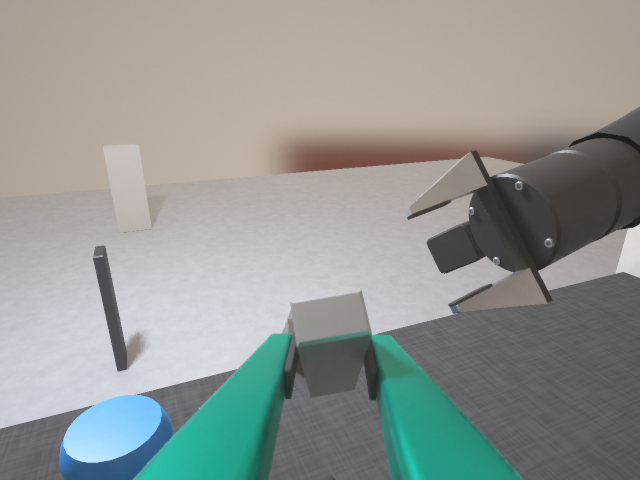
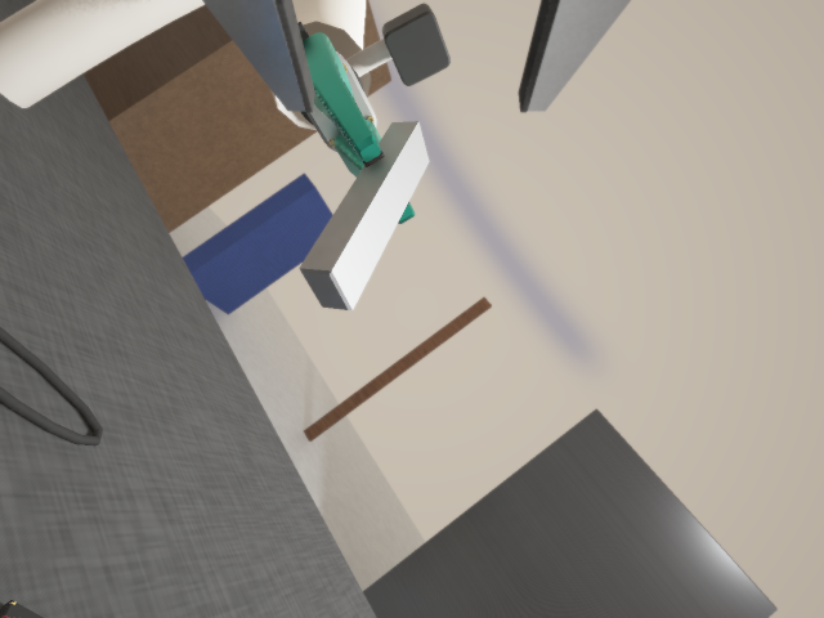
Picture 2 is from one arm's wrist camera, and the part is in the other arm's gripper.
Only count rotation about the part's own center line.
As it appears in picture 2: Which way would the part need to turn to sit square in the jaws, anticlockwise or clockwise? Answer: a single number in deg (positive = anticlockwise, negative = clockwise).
11.0
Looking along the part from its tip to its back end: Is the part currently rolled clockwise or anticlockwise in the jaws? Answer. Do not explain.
clockwise
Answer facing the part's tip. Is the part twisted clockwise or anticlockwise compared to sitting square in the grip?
clockwise
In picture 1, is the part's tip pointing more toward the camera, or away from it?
away
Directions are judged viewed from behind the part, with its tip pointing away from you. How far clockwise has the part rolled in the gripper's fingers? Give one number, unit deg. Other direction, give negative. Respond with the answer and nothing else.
-11.0
